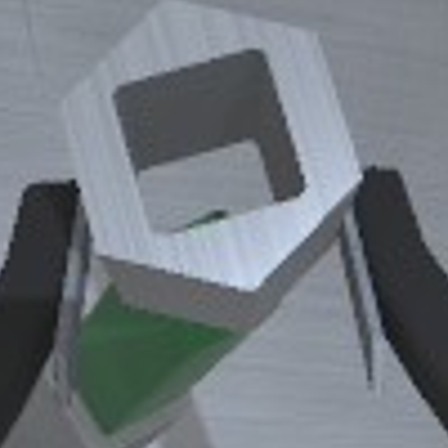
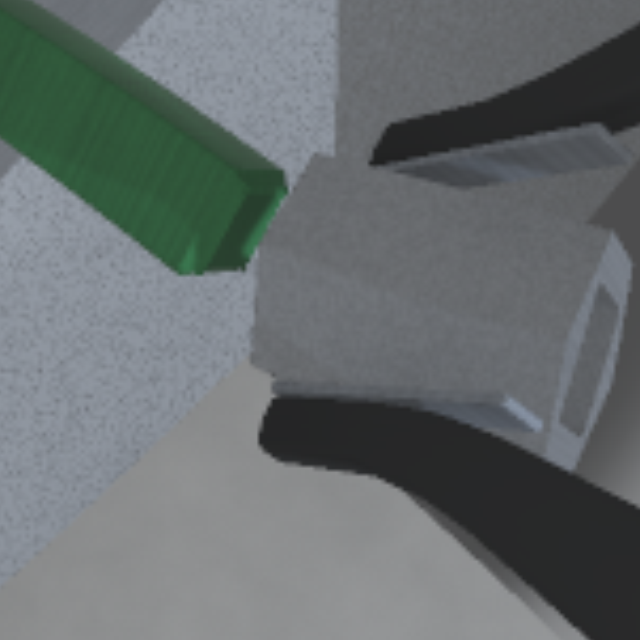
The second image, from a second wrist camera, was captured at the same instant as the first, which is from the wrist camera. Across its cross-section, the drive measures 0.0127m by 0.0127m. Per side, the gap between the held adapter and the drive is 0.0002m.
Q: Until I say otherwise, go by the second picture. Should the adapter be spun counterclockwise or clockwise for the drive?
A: Counterclockwise
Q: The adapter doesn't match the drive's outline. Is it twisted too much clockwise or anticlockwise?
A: clockwise
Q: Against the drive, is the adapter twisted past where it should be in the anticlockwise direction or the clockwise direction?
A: clockwise
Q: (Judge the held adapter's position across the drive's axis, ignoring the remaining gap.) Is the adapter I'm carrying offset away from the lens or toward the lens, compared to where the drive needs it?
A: It's offset away from the lens.
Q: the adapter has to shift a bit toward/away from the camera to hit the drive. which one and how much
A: toward, 4.4 mm
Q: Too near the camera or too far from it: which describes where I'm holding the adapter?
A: Too far from it.
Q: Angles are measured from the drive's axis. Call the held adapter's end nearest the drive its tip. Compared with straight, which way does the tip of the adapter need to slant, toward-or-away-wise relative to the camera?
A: Toward the camera
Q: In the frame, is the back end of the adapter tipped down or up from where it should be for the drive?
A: up
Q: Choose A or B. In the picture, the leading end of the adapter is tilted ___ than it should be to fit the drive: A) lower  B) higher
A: A
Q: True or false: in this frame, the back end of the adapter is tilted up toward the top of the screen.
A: True
